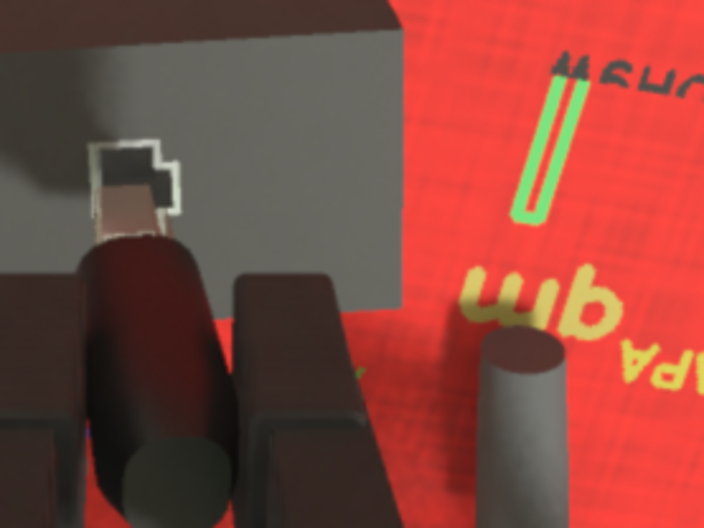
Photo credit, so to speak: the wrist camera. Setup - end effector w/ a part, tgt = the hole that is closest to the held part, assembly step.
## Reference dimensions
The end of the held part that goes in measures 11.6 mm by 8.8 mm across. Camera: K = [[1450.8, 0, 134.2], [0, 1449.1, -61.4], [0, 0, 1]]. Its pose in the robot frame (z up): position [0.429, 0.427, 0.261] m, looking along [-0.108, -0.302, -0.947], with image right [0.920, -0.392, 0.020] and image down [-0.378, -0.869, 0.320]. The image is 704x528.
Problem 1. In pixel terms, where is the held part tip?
(121, 227)

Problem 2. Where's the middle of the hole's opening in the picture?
(127, 190)

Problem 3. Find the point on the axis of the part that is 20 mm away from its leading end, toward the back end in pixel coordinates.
(141, 321)

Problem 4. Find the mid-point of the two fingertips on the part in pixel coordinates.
(158, 378)

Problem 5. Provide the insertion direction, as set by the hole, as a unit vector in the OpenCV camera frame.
[-0.02, -0.32, 0.95]

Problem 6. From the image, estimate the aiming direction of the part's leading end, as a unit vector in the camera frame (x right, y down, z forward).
[-0.12, -0.32, 0.94]

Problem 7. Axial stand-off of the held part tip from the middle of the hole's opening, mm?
10.4 mm

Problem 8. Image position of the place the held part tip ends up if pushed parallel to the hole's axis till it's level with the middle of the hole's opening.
(120, 186)

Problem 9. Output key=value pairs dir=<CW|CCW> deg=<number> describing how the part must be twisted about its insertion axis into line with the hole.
dir=CCW deg=3

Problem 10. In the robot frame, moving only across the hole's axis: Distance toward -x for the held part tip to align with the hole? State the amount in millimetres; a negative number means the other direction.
-0.5

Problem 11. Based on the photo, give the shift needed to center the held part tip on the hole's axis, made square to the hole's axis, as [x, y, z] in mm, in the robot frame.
[0.5, -0.9, 0.0]

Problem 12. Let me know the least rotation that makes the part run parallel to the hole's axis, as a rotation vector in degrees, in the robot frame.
[-2, -5, 0]

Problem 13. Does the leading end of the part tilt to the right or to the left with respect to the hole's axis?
left

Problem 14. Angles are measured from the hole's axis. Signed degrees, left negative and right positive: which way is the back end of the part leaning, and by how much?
+6°

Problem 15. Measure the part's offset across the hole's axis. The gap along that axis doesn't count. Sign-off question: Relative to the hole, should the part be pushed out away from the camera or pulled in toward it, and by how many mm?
Out away from the camera, 0.7 mm

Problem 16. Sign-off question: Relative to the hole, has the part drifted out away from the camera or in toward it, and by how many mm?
In toward the camera, 0.7 mm

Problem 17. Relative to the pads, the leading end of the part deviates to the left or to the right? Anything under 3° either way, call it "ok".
left

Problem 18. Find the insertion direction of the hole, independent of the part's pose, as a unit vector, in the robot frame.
[0.00, 0.00, -1.00]
